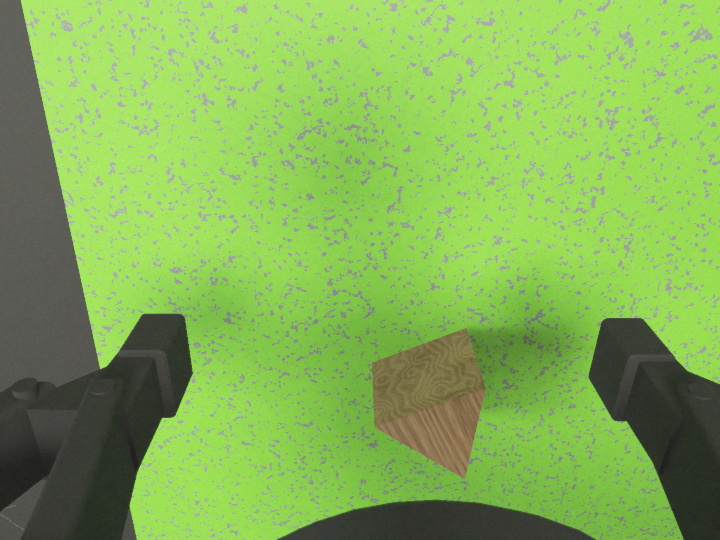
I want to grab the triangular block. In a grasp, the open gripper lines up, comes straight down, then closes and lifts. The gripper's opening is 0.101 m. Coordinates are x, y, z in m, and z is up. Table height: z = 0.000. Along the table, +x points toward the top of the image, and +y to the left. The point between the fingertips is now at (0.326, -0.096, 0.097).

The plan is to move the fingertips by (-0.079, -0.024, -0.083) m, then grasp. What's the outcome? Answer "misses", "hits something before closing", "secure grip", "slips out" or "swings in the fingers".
secure grip

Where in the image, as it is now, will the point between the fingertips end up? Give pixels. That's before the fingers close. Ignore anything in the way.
(431, 387)

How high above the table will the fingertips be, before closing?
0.014 m

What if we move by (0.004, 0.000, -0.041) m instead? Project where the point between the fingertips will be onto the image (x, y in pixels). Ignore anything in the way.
(385, 261)

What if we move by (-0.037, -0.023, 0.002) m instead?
(474, 463)
